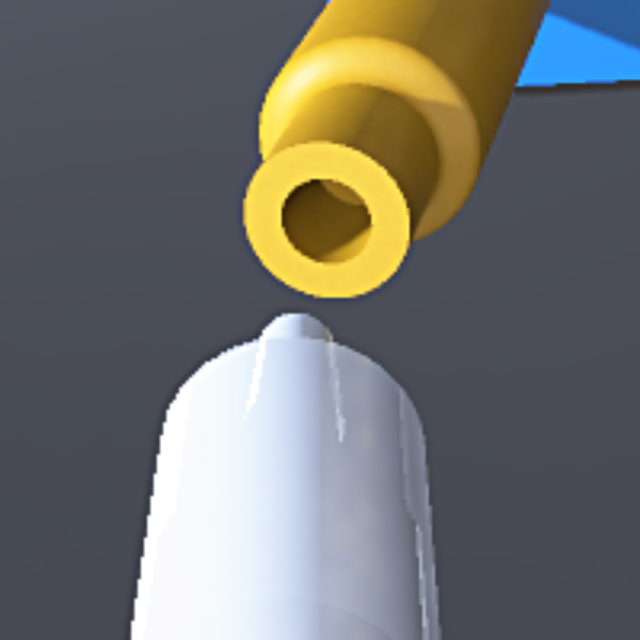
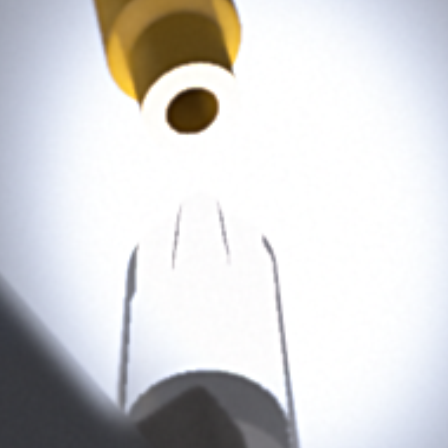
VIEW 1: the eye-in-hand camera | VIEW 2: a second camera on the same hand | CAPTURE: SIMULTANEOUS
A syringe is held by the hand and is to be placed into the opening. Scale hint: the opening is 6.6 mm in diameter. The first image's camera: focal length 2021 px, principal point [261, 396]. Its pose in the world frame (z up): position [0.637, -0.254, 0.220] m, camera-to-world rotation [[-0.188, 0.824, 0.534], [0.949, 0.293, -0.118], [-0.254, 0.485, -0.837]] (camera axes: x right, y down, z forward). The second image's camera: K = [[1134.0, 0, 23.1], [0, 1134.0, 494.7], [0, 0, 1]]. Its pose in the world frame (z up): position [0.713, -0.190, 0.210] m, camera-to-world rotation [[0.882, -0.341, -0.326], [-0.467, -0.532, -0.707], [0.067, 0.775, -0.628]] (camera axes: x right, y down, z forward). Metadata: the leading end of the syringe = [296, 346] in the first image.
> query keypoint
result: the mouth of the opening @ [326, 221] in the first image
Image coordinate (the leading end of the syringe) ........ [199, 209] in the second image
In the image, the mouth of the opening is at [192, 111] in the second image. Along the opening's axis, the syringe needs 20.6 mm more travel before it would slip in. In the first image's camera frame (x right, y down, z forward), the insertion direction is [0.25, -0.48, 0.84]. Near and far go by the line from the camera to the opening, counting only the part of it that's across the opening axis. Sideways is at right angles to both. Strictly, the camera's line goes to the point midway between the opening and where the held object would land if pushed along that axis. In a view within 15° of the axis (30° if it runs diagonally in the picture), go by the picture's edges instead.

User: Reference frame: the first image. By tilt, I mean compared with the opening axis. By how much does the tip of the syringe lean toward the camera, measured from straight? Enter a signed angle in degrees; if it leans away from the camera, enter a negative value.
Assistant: -7.2°
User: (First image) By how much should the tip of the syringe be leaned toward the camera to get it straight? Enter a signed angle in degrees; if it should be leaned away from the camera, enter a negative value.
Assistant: 7.2°
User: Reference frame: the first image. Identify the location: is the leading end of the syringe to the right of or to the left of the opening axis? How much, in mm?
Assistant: right, 2.2 mm
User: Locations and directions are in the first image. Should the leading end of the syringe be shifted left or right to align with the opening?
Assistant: left
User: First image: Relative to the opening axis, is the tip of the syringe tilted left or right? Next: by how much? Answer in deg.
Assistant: left, 10.9 deg
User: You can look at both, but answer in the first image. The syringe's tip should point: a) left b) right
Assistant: b
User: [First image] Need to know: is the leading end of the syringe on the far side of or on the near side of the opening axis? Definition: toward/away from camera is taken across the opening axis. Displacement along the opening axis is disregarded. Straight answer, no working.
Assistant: near side
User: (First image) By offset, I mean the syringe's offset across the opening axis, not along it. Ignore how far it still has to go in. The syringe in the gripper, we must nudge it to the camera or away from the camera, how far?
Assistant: Away from the camera, 2.3 mm.
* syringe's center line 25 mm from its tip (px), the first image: [288, 567]
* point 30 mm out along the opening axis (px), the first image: [210, 433]
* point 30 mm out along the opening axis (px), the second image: [239, 278]
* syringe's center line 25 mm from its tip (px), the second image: [202, 345]
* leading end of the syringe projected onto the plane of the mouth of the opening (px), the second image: [170, 100]
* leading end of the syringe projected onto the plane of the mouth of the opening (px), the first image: [366, 211]
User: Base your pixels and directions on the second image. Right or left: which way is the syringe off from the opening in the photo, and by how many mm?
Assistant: Left, 2.1 mm
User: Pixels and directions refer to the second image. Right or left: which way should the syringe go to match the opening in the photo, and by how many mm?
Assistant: Right, 2.1 mm
